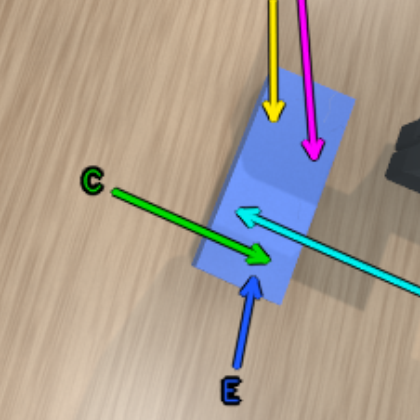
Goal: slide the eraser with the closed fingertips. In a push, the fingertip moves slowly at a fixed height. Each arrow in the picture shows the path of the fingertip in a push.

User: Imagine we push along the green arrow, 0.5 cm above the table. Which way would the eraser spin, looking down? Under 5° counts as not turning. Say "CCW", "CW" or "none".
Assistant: CCW

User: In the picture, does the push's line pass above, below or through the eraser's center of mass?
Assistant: Below it

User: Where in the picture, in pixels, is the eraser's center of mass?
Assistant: (273, 182)

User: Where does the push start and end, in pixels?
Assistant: From (114, 191) to (265, 259)
